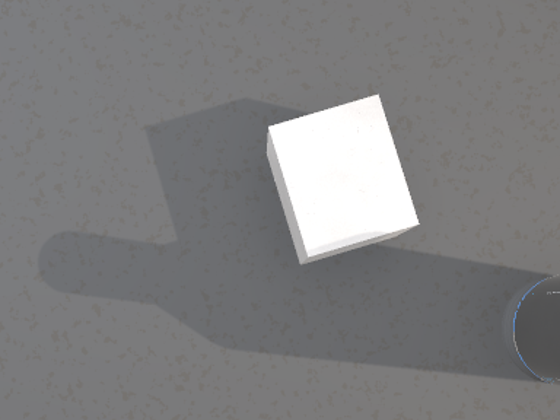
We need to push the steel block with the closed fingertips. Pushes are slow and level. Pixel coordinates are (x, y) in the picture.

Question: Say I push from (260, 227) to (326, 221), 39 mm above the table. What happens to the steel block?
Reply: It slides, and turns counterclockwise by about 25° (seen from above).
